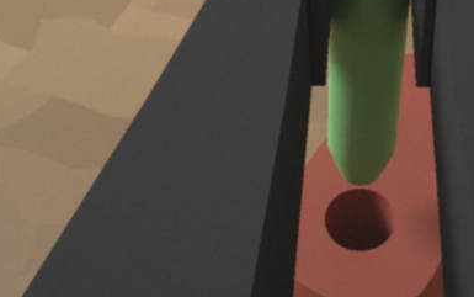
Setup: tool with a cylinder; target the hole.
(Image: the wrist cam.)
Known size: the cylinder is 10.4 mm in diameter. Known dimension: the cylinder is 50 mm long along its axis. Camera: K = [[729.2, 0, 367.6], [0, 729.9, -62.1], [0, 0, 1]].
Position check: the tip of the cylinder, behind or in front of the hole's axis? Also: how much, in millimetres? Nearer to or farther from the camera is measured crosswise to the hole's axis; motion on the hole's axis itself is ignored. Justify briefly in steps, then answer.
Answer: Tip at [360, 167], hole at [360, 218]
Gap along the axis ≈ 10.7 mm
Pushed straight in, it lands at [359, 209]
Its miss has a component of 9.4 px away from the viewer
Scale that way ≈ 5.35 px/mm
Offset = 9.4 / 5.35 = 1.8 mm
=> behind, 1.8 mm
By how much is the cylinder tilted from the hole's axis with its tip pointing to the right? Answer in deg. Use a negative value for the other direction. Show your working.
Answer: Tip at [360, 167]
30 mm back along its center line: [368, 25]
If it were straight, that would be at [363, 23]
The difference has a component of 4.8 px to the right
At about 7.48 px/mm, that's 4.8 / 7.48 = 0.6 mm
Its upper end leans asin(0.6 / 30) = 1° that way, so its tip points to the left
=> -1
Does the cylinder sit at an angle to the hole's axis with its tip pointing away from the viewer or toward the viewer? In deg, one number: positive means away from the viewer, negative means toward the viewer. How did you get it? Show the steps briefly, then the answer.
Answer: If it were straight, the cylinder would be seen about 38° from end-on
It's seen about 37° from end-on
Its upper end leans 38 - 37 = 1° toward the viewer, so its tip points away from the viewer
=> 1
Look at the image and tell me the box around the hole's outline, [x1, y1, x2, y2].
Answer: [324, 188, 395, 251]
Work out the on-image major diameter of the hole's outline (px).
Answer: 71 px
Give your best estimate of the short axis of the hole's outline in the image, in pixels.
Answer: 62 px
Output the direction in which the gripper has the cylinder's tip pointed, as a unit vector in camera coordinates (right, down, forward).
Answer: [-0.04, 0.82, 0.58]
